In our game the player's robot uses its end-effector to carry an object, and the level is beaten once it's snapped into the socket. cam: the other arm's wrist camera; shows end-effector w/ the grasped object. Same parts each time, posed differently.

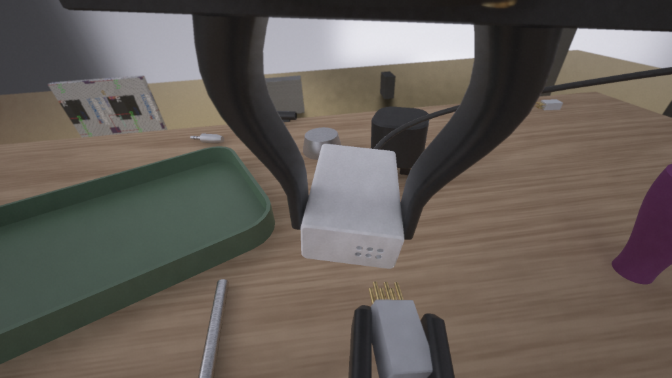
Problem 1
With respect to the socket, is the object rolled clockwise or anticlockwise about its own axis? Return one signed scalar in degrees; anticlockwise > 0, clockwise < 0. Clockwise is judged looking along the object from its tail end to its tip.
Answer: -12

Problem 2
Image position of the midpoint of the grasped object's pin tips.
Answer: (383, 286)

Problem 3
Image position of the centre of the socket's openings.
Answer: (369, 252)

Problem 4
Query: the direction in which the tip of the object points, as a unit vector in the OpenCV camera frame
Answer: [-0.12, -0.66, 0.74]

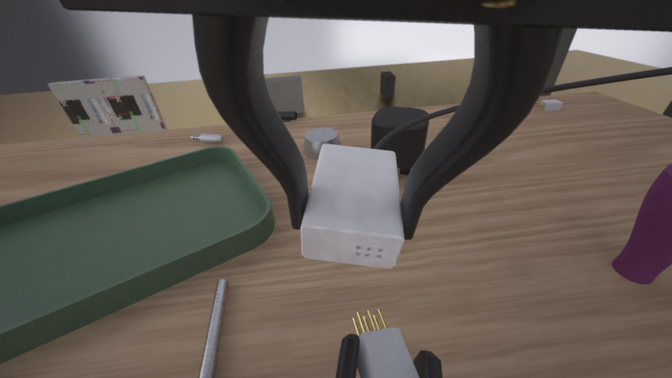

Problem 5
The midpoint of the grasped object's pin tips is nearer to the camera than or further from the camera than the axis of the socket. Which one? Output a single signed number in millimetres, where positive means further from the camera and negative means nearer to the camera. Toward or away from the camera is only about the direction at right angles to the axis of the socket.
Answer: 3.9

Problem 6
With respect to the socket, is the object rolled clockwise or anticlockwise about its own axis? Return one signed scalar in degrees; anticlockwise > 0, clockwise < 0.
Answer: -15

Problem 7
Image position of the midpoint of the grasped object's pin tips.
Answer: (366, 313)

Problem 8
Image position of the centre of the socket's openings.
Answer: (369, 252)

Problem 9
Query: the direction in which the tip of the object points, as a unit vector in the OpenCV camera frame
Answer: [-0.26, -0.66, 0.71]

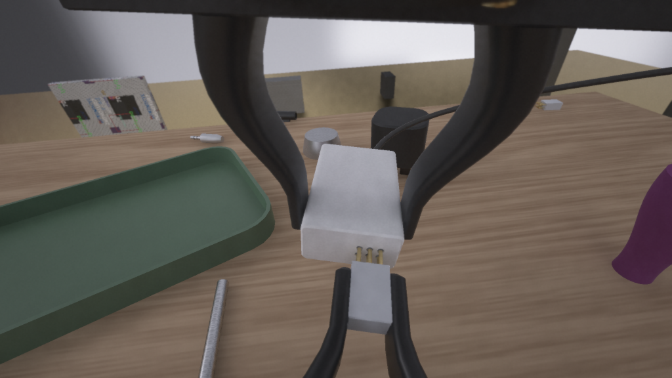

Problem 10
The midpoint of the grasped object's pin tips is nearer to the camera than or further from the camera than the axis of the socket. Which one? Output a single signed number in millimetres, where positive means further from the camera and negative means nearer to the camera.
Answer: 0.0

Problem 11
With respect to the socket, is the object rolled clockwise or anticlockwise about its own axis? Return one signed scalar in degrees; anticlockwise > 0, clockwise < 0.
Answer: 0

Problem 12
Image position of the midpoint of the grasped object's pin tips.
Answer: (369, 253)

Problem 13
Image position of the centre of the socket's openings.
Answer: (369, 252)

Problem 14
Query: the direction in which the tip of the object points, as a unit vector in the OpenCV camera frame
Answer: [0.11, -0.66, 0.74]

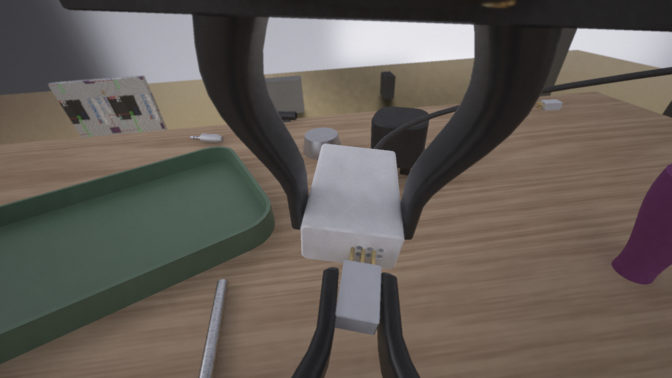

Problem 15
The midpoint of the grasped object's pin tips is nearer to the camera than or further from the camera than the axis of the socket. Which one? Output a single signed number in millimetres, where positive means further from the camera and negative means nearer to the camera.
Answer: -0.5

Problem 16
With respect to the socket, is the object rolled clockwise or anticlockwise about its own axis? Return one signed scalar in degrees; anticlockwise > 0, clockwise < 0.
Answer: 0

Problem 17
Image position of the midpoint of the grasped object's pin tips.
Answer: (362, 253)

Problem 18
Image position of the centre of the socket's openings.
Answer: (369, 252)

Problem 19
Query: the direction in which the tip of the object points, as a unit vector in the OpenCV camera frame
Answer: [0.16, -0.65, 0.74]

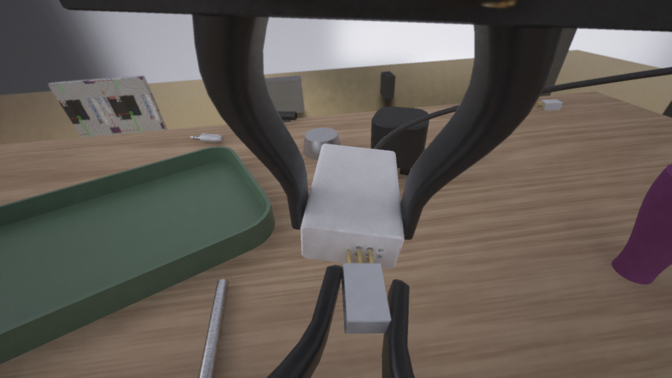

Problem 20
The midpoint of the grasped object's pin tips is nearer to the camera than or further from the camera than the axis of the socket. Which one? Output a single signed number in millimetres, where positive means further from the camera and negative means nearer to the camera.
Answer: -0.6

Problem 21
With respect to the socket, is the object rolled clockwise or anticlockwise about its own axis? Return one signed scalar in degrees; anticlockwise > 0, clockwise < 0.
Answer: 0

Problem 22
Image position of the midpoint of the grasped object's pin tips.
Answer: (358, 253)

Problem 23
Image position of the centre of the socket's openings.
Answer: (369, 252)

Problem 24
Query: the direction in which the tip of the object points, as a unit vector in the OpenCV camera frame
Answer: [-0.03, -0.66, 0.75]

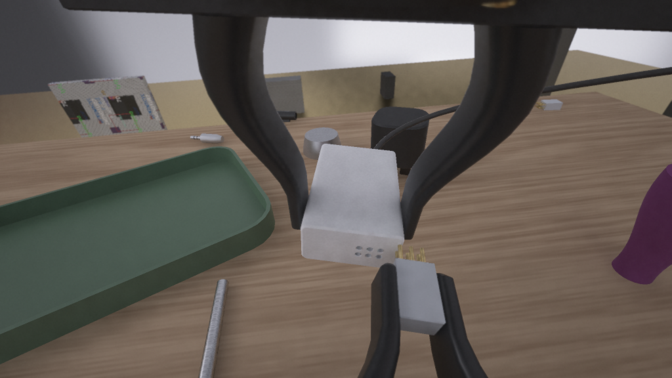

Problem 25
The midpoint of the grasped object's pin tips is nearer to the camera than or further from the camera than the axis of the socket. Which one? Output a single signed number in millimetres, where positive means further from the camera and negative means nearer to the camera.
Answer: -1.3

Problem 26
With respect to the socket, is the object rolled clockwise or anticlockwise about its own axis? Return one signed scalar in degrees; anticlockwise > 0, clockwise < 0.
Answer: -2

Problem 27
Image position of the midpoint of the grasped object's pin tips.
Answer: (409, 250)

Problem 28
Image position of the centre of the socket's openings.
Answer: (369, 252)

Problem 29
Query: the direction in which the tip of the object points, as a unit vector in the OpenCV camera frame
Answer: [0.11, -0.66, 0.74]

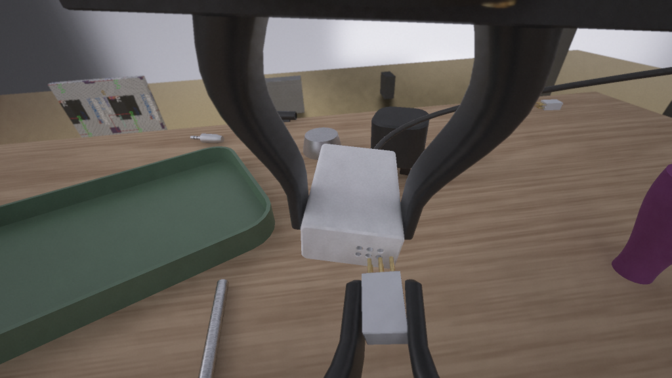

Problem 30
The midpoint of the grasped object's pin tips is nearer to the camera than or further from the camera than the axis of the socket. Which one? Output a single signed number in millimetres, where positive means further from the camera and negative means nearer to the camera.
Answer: 0.9

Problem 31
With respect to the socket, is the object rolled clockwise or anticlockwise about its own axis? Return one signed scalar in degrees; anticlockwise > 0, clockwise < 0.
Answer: 17

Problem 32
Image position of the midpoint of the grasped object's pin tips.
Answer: (380, 261)

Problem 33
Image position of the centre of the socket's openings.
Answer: (369, 252)

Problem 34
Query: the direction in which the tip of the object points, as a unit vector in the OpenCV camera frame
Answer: [0.06, -0.66, 0.75]

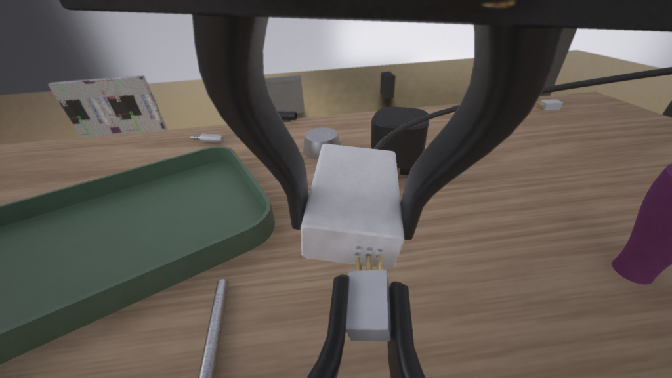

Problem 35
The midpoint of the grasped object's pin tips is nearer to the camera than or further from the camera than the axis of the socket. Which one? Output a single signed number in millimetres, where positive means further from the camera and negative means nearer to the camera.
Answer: 1.4

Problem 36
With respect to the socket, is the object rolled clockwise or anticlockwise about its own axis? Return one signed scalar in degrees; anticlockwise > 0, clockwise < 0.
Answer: 18

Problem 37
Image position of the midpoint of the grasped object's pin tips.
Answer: (369, 260)

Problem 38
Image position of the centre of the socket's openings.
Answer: (369, 252)

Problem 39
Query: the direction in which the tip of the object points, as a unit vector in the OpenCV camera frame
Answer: [0.11, -0.66, 0.74]
